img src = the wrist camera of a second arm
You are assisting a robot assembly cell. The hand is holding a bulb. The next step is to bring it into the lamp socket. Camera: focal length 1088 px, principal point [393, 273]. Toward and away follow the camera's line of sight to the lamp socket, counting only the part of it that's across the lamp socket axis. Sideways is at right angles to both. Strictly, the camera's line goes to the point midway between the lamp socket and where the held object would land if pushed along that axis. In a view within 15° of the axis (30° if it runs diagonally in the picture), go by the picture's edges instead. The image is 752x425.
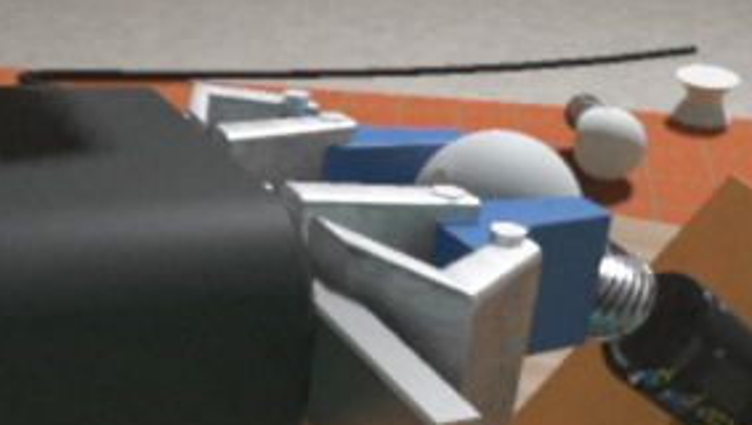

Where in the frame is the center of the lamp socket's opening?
[653, 326]
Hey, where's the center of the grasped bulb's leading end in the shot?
[618, 301]
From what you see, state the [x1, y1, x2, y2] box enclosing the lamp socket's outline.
[611, 283, 697, 371]
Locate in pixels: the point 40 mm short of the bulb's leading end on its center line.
[477, 206]
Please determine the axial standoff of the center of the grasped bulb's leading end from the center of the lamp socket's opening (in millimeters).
7.4 mm
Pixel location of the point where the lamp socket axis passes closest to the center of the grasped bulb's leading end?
[632, 310]
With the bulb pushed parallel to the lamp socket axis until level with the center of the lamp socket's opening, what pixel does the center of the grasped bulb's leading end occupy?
[639, 317]
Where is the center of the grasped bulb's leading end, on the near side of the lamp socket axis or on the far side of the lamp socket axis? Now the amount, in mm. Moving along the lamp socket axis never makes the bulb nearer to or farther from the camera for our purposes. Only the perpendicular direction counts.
far side, 4.0 mm
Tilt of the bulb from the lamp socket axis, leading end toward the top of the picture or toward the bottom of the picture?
up
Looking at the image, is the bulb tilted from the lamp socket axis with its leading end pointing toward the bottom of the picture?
no
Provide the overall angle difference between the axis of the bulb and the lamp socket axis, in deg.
3°
